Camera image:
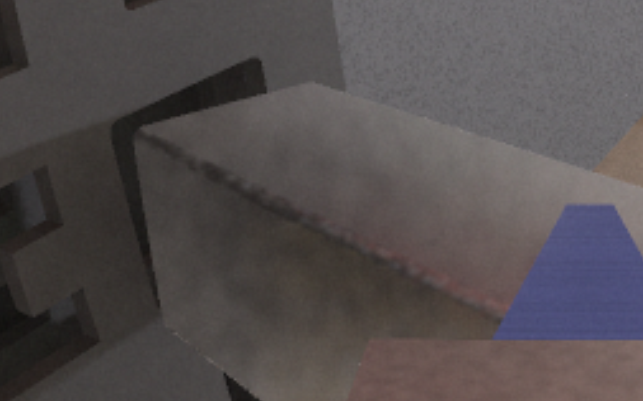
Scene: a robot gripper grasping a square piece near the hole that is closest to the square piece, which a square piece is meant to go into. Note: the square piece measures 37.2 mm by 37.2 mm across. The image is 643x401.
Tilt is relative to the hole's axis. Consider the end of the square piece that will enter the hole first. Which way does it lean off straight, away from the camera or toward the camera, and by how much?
Away from the camera, 11°

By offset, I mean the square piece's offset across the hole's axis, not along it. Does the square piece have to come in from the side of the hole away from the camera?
No

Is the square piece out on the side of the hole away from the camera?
No

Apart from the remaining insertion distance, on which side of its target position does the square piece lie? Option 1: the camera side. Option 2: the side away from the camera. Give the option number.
1

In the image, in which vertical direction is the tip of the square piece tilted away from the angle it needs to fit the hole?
Up

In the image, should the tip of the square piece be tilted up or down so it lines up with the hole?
down

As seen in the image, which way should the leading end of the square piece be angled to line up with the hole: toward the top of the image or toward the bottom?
bottom

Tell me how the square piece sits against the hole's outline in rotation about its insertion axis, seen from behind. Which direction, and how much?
Clockwise, 6 degrees

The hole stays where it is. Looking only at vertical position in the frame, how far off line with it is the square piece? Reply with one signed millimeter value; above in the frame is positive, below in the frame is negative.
-2.6 mm
